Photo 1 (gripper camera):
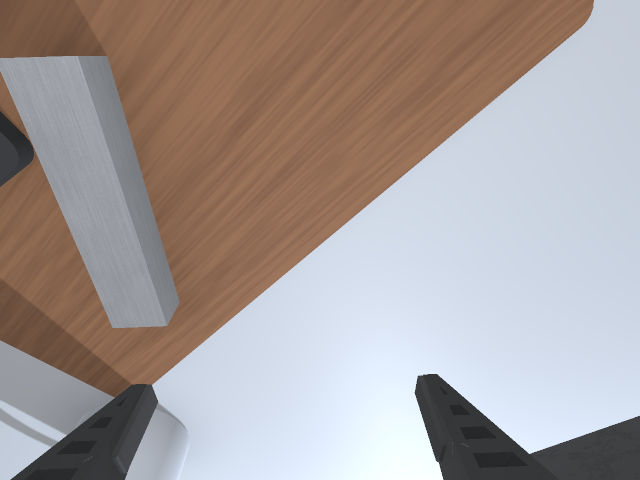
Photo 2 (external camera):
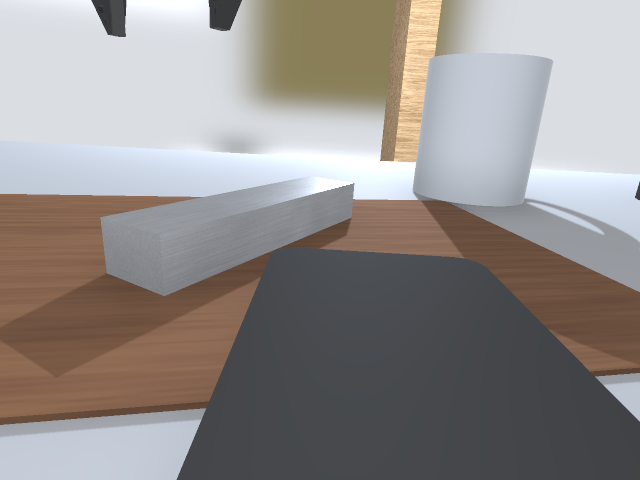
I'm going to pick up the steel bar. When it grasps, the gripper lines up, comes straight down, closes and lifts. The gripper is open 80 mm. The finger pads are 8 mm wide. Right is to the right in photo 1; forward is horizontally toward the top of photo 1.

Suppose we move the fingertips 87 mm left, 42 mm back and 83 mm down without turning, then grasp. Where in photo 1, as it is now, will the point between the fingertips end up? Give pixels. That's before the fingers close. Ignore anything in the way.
(148, 315)

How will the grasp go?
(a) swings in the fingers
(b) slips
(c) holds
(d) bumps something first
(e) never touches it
a

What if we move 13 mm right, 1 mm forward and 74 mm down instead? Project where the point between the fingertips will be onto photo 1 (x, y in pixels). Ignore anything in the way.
(320, 258)

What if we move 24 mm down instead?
(290, 332)
